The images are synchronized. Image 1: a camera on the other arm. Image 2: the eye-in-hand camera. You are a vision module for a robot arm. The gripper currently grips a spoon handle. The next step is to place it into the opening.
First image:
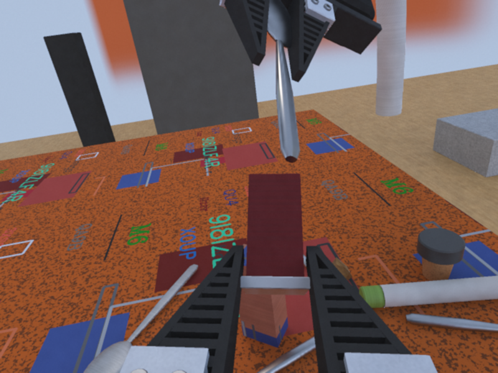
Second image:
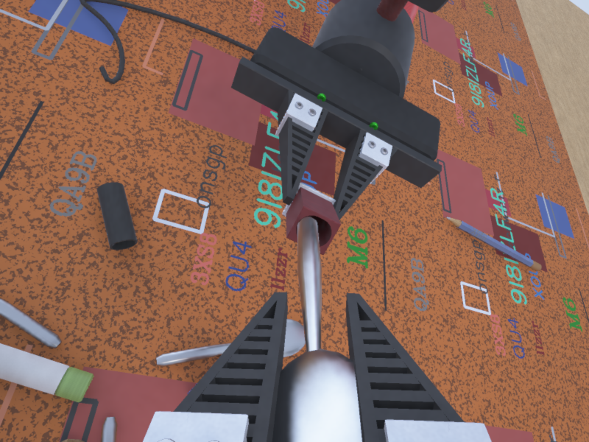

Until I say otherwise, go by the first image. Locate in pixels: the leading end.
[291, 159]

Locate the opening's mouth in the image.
[274, 182]

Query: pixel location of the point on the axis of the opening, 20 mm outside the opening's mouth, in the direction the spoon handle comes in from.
[274, 136]

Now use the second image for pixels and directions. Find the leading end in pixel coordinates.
[307, 220]

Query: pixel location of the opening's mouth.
[313, 231]

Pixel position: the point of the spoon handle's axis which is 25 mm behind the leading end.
[308, 253]

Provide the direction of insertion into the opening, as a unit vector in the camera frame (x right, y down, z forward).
[-0.02, -0.31, 0.95]

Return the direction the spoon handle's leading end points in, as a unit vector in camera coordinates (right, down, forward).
[0.01, -0.46, 0.89]

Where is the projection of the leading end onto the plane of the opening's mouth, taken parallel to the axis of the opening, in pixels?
[306, 215]

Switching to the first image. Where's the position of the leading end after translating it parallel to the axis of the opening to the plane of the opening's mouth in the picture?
[291, 176]

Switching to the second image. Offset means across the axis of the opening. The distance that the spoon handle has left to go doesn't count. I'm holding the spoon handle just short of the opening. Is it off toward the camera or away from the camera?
It's off toward the camera.

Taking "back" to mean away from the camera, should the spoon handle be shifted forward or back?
back

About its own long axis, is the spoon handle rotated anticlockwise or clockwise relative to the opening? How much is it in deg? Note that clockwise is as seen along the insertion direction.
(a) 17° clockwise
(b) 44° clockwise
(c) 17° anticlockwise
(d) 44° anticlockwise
d

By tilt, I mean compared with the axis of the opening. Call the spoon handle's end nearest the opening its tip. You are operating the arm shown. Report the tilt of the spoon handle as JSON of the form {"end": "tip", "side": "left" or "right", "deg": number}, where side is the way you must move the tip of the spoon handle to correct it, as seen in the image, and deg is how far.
{"end": "tip", "side": "left", "deg": 3}

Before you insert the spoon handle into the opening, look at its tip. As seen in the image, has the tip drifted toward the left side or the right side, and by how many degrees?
The right side, 3 degrees

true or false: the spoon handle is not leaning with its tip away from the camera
true

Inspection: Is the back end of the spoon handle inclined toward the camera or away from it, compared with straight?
The back end is inclined 9° away from the camera.

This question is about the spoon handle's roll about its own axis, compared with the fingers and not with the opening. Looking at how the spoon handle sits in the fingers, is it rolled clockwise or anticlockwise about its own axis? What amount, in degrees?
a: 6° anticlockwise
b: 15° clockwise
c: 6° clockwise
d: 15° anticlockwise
d

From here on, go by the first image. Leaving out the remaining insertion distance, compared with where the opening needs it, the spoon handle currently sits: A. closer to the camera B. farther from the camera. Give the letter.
A

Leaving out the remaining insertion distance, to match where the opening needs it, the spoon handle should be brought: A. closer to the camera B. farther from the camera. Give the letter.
B
